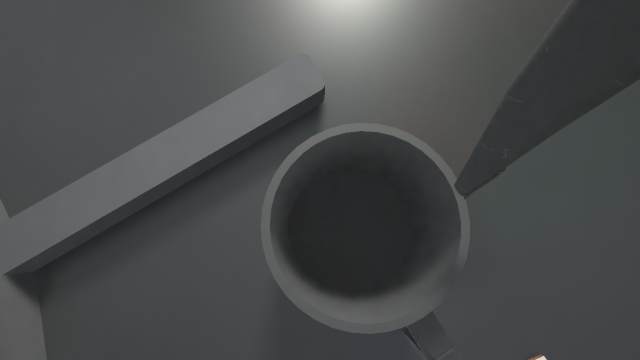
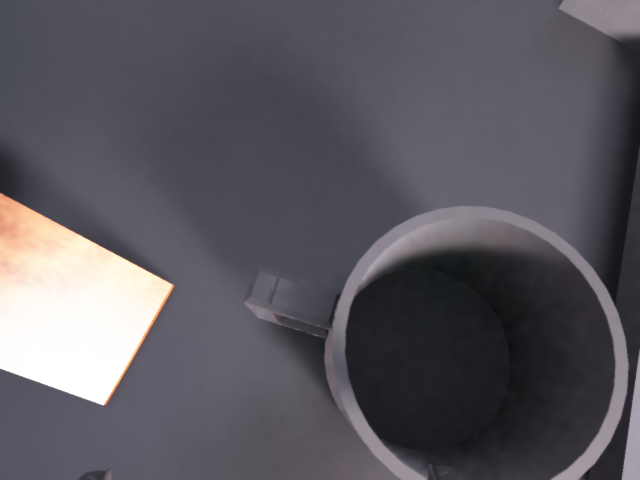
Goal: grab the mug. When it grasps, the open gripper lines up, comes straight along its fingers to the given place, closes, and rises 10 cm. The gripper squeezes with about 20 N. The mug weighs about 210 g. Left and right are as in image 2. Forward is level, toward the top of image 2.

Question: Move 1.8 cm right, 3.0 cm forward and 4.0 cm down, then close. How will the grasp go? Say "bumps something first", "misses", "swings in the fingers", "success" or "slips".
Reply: success

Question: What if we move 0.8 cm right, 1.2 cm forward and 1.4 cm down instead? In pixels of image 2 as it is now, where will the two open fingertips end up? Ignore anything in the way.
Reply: (166, 419) and (442, 416)
